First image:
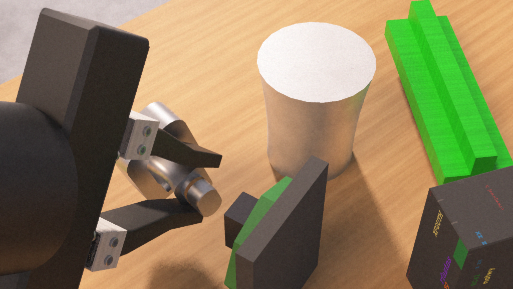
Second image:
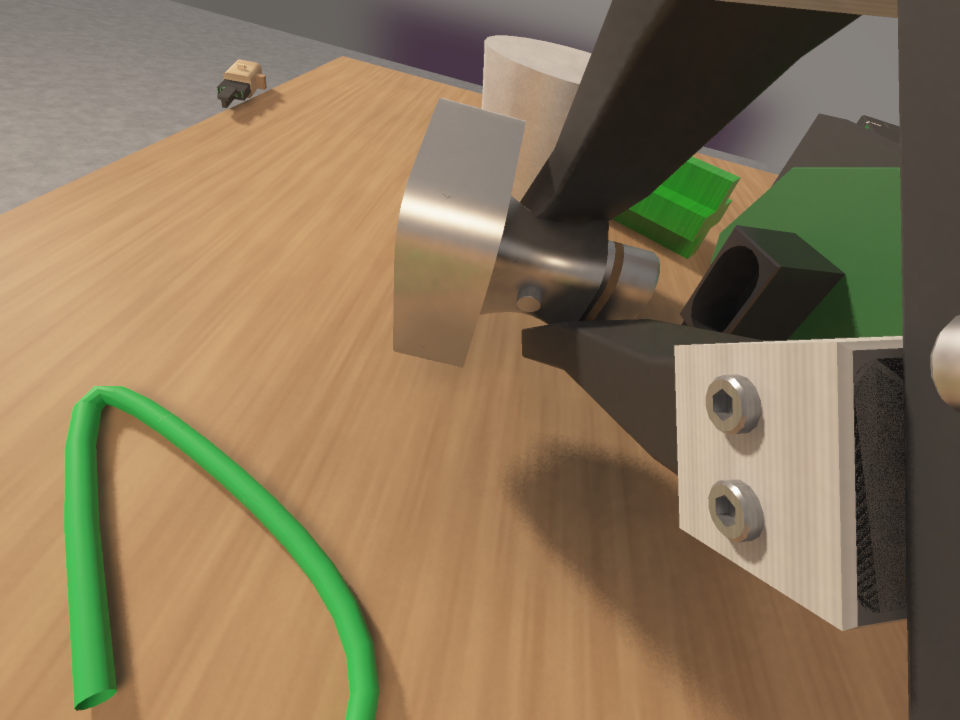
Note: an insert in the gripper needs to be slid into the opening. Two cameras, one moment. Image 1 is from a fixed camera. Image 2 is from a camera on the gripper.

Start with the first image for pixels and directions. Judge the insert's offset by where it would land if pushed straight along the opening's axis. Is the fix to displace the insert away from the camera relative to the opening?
No
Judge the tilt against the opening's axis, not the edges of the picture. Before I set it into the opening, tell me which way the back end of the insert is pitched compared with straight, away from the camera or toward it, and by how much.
Away from the camera by 7°
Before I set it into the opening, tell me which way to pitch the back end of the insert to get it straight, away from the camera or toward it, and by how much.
Toward the camera by 7°
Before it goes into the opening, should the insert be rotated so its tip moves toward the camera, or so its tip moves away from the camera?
It should be rotated so its tip moves away from the camera.
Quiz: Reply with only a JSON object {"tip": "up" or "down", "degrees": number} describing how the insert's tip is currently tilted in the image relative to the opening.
{"tip": "down", "degrees": 13}
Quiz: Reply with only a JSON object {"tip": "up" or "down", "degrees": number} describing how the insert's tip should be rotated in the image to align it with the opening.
{"tip": "up", "degrees": 13}
